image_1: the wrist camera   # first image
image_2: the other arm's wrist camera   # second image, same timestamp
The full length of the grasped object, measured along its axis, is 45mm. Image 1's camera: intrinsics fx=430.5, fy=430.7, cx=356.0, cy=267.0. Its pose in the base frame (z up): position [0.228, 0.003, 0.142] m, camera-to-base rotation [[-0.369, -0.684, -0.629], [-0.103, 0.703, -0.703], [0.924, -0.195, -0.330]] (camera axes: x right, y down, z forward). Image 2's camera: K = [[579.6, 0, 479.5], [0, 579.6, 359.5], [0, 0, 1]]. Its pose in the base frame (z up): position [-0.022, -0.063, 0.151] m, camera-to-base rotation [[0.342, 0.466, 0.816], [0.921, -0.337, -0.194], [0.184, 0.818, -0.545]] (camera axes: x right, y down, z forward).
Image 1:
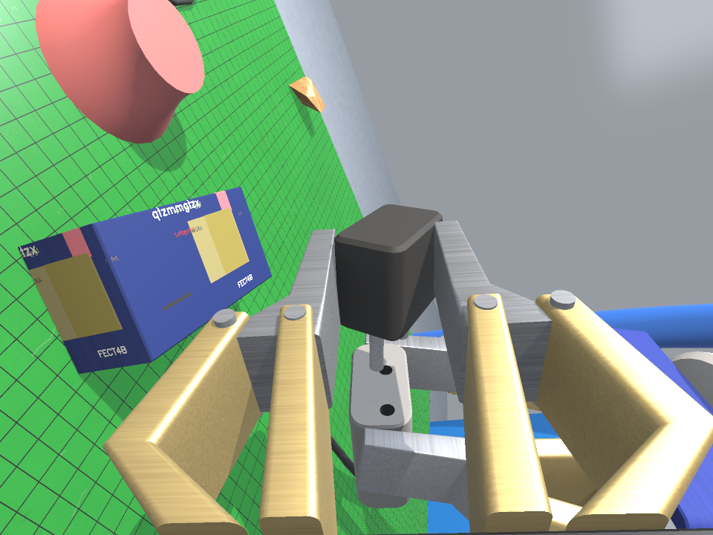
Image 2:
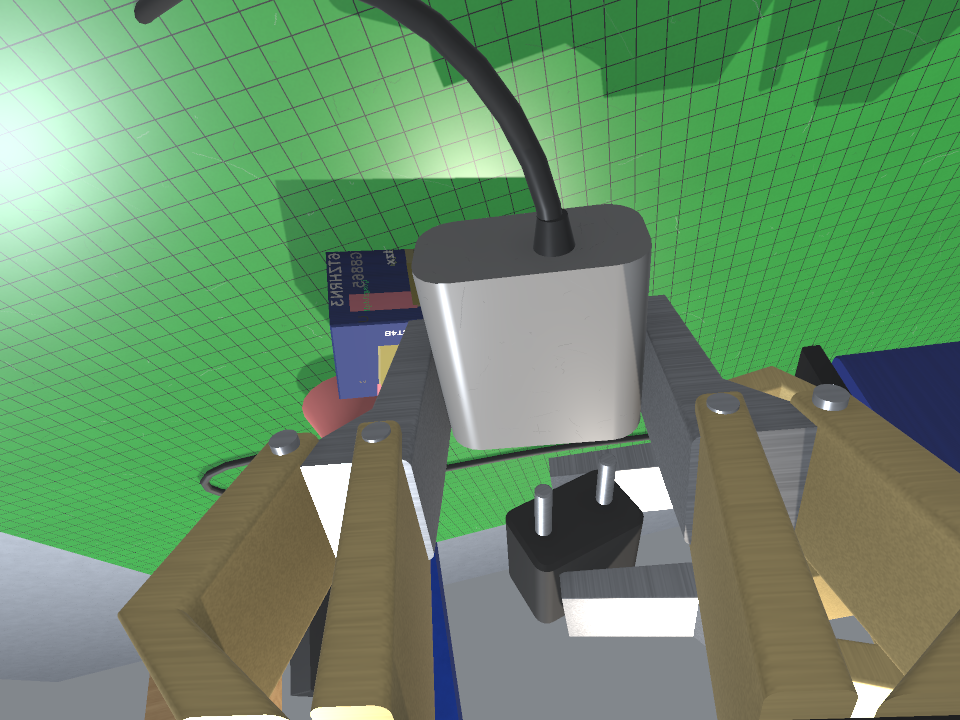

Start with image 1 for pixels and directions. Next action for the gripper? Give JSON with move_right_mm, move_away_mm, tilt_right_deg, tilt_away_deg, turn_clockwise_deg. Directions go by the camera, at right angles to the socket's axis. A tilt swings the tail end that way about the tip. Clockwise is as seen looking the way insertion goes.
{"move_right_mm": -1.7, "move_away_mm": 2.0, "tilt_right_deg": -2, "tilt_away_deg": -4, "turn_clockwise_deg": -28}
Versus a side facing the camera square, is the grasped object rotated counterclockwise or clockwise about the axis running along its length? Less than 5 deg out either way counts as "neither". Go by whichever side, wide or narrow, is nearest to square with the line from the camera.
Clockwise
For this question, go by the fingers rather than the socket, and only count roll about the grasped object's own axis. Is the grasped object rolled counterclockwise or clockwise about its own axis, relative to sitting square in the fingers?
Clockwise
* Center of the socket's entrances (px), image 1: [386, 388]
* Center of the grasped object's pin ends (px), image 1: [390, 351]
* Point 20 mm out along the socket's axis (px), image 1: [384, 345]
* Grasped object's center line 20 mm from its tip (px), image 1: [390, 299]
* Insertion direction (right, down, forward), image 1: [0.06, 0.87, 0.50]
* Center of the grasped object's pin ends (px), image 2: [576, 473]
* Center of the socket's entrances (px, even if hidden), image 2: [564, 417]
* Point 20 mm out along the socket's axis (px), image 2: [567, 471]
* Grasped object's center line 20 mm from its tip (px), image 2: [573, 522]
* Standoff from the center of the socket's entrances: 19.0 mm
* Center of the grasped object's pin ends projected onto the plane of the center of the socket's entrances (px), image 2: [574, 421]
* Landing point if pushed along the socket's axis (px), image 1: [391, 393]
